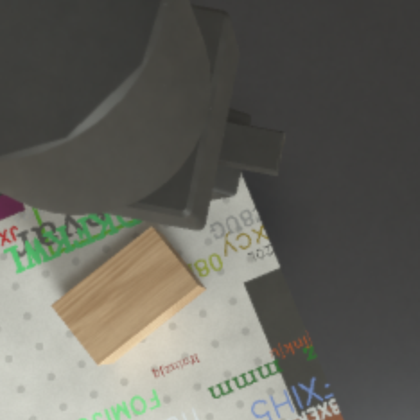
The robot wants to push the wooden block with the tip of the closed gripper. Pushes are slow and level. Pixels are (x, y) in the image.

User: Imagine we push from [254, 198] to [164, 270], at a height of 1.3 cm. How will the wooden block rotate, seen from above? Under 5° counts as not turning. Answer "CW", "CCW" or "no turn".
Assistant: no turn
